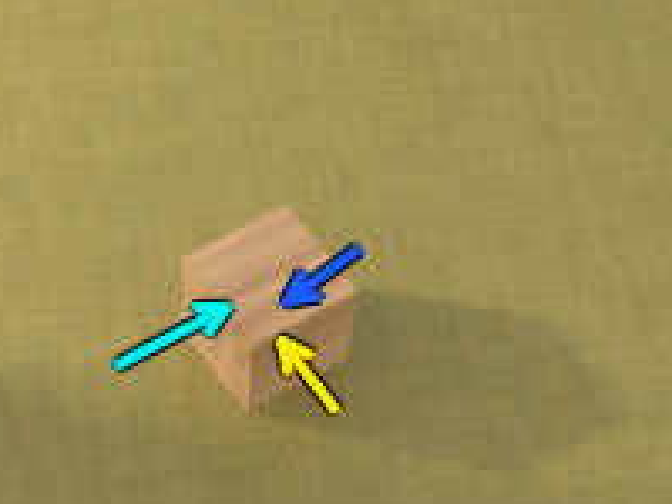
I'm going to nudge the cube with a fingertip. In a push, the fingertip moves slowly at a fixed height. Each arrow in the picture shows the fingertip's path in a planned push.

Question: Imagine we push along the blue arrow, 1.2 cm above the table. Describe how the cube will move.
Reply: It slides along with almost no turn.
